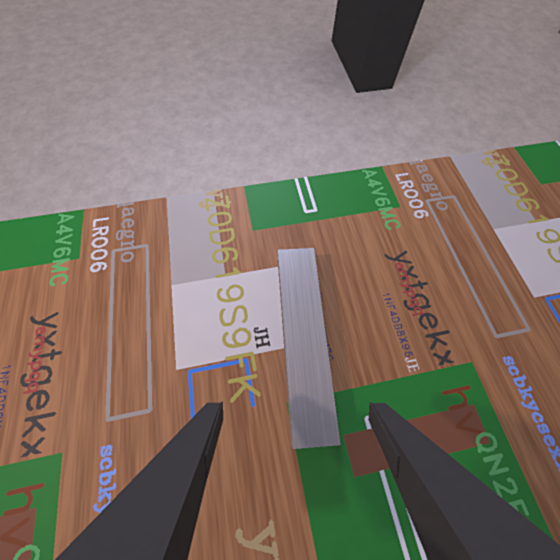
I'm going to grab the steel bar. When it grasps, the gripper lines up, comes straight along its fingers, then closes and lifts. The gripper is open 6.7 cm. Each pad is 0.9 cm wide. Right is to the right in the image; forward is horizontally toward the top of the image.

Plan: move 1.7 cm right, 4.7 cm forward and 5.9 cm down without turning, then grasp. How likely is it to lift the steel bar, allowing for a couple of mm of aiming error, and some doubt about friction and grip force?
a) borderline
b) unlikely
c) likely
c
